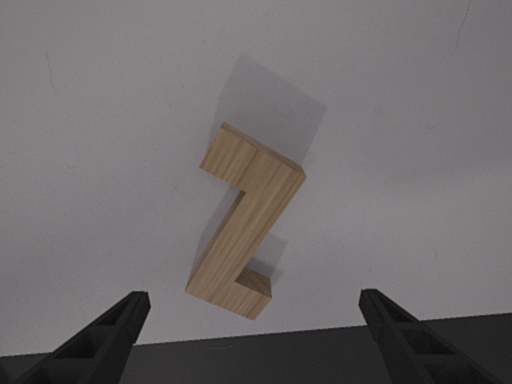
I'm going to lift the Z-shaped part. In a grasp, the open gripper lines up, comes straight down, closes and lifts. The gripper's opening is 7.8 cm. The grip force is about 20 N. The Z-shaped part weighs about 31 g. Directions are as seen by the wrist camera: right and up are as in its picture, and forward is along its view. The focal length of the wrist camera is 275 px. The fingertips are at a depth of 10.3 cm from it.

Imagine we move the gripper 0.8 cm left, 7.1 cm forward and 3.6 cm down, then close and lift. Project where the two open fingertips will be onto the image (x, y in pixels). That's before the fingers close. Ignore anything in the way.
(180, 312) and (304, 310)

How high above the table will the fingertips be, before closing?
1.1 cm

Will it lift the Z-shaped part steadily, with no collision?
No
